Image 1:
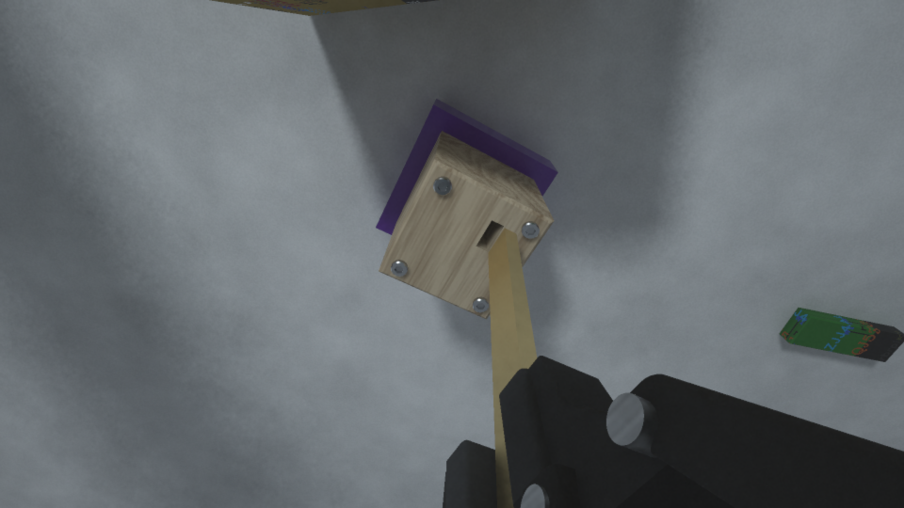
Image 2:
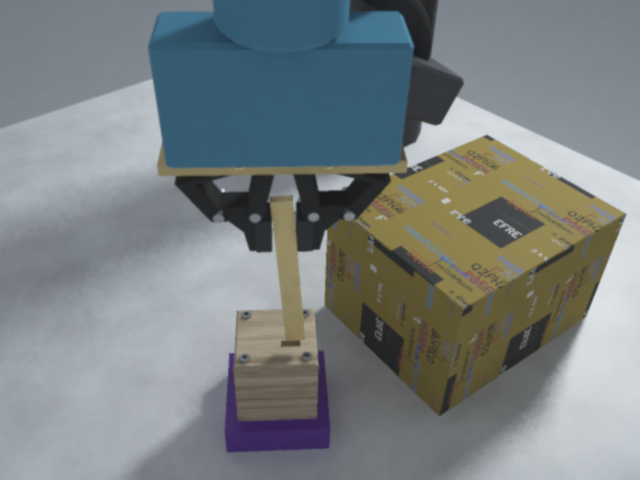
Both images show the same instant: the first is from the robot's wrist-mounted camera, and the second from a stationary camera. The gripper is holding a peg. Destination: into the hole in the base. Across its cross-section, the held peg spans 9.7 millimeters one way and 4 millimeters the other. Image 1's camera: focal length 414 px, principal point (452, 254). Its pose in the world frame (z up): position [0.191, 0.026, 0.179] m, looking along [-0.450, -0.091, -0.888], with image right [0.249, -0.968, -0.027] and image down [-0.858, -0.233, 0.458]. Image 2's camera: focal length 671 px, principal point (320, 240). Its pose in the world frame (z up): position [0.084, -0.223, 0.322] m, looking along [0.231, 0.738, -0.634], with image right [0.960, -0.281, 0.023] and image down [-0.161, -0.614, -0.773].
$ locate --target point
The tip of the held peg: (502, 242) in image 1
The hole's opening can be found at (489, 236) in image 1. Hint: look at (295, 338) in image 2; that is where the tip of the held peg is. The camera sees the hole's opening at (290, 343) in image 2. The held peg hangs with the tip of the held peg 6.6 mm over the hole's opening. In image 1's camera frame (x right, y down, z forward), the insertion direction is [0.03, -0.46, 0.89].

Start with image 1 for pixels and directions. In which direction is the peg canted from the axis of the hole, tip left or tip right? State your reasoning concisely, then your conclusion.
Tip at (502, 242)
30 mm back along its center line: (508, 305)
If it were straight, that would be at (512, 299)
The difference has a component of 5.2 px left
At about 4.33 px/mm, that's 5.2 / 4.33 = 1.2 mm
Its tail end leans asin(1.2 / 30) = 2° that way, so its tip points right
So: right
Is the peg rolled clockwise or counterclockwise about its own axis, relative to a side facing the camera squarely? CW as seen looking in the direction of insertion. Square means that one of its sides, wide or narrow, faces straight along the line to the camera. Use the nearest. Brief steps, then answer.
Across its tip, its midline runs from (496, 240) to (507, 245)
Square to the camera, that would run from (495, 243) to (508, 242)
So it's rolled about 35° clockwise
So: clockwise
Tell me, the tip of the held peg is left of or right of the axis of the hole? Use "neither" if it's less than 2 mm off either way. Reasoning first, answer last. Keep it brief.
Tip at (502, 242), hole at (489, 236)
Gap along the axis ≈ 6.6 mm
Pushed straight in, it lands at (500, 233)
Its miss has a component of 10.8 px right
Scale that way ≈ 3.24 px/mm
Offset = 10.8 / 3.24 = 3.3 mm
So: right
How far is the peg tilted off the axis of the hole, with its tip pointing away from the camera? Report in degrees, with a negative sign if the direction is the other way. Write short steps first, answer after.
If it were straight, the peg would be seen about 26° from end-on
It's seen about 29° from end-on
Its tail end leans 29 - 26 = 3° farther from the camera, so its tip points closer to the camera
So: -3
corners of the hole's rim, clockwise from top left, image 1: (491, 220), (503, 226), (487, 251), (475, 246)
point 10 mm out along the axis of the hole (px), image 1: (491, 250)
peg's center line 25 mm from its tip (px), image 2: (291, 303)
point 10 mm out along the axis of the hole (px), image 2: (290, 330)
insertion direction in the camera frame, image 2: [-0.02, 0.77, 0.63]
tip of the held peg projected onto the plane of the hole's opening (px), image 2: (295, 346)
